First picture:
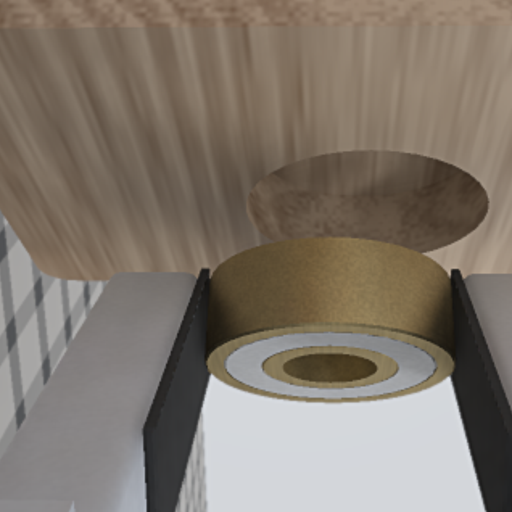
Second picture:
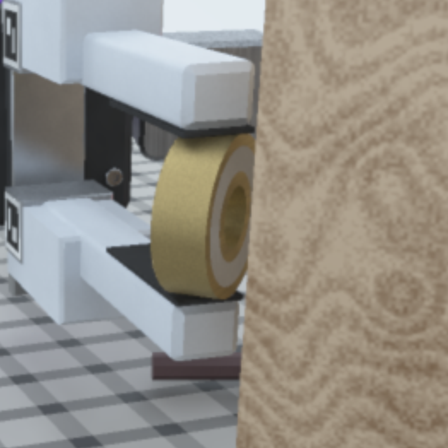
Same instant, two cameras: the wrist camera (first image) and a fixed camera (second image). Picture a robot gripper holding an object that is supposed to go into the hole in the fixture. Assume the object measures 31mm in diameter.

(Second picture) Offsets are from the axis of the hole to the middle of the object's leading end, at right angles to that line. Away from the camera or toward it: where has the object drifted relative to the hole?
Toward it
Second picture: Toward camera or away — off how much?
1.4 mm toward the camera.
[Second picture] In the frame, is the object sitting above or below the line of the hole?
Below
